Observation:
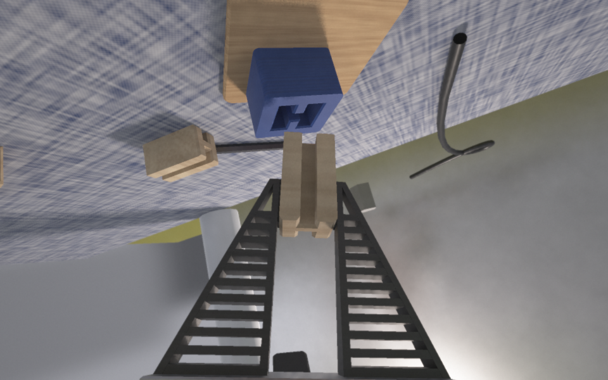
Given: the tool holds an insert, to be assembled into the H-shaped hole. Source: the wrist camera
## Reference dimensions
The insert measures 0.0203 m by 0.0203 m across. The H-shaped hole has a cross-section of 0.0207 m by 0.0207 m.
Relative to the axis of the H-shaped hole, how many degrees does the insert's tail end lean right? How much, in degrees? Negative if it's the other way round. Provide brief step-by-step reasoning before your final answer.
Tip at (307, 145)
30 mm back along its center line: (306, 209)
If it were straight, that would be at (325, 212)
The difference has a component of 17.0 px left
At about 2.51 px/mm, that's 17.0 / 2.51 = 6.8 mm
Its tail end leans asin(6.8 / 30) = 13° that way, so its tip points right
Answer: -13
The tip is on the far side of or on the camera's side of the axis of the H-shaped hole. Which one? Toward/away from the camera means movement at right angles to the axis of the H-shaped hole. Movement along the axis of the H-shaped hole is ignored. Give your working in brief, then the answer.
Tip at (307, 145), H-shaped hole at (296, 117)
Gap along the axis ≈ 16.9 mm
Pushed straight in, it lands at (298, 111)
Its miss has a component of 5.6 px towards the camera
Scale that way ≈ 1.04 px/mm
Offset = 5.6 / 1.04 = 5.4 mm
Answer: camera's side
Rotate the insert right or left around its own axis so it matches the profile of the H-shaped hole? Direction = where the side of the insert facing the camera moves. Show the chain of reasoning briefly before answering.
Across its tip, its midline runs from (286, 144) to (328, 146)
Matched to the H-shaped hole, that would run from (287, 142) to (327, 149)
So it's rolled about 11° left
Answer: right
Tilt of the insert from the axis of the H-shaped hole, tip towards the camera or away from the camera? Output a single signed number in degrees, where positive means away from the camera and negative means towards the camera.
15
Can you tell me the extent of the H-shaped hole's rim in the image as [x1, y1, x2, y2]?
[271, 103, 323, 130]
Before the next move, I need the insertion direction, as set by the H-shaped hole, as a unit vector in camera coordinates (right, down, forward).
[-0.24, -0.94, 0.23]
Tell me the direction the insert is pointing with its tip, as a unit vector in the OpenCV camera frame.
[0.02, -0.89, 0.46]
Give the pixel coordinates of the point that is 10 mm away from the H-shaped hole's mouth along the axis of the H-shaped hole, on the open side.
(301, 137)
